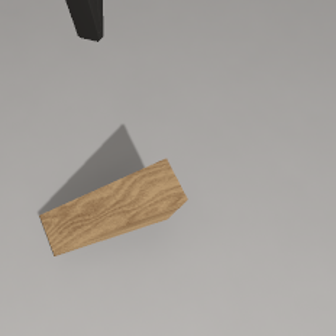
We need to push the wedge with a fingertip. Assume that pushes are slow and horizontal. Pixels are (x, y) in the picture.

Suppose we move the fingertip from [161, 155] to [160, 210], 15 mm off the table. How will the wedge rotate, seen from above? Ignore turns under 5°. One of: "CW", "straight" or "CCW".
CW
